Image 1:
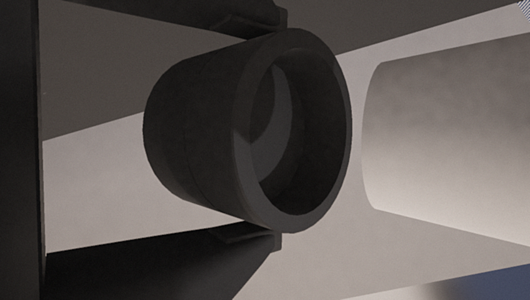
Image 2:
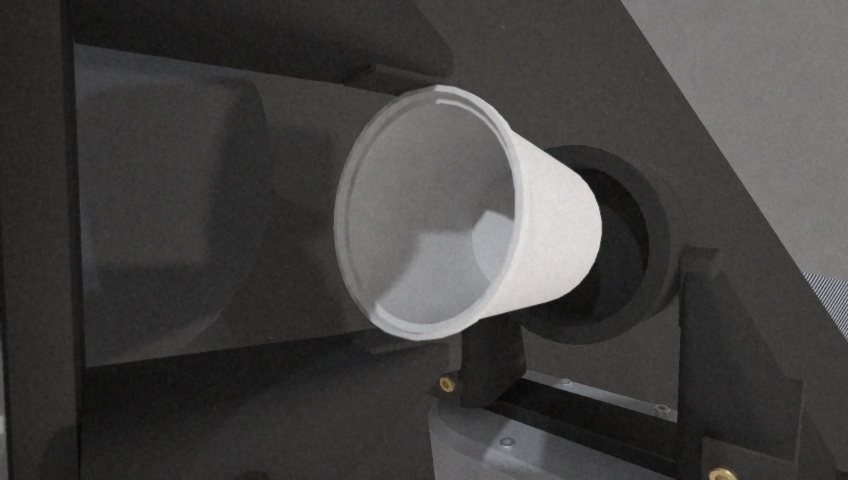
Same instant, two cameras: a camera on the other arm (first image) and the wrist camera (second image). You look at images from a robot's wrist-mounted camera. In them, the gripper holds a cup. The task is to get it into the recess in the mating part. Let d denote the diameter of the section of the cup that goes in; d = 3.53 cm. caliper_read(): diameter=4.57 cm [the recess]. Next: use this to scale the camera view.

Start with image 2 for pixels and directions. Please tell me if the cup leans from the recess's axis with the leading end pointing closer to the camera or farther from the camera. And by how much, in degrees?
Farther, 0.6°
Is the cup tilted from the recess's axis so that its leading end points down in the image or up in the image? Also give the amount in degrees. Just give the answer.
Down, 6.0°
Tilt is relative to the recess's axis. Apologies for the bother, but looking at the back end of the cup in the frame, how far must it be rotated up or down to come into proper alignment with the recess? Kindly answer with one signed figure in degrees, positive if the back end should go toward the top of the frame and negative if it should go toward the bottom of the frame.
-6.0°
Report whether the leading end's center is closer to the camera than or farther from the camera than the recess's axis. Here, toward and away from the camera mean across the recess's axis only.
Closer
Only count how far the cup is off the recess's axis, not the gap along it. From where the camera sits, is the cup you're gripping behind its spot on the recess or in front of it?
In front
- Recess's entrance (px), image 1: (308,133)
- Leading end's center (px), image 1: (384,136)
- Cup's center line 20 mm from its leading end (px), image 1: (489,138)
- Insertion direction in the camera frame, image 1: [-0.73, -0.06, 0.68]
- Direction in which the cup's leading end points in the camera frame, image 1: [-0.80, -0.05, 0.60]
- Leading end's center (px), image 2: (529,231)
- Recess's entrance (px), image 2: (561,245)
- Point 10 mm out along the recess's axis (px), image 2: (544,247)
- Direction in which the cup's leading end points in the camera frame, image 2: [0.66, 0.07, 0.74]
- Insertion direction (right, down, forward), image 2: [0.67, -0.04, 0.74]
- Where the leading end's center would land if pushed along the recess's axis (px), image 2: (563,229)
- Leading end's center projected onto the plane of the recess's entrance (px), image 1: (317,135)
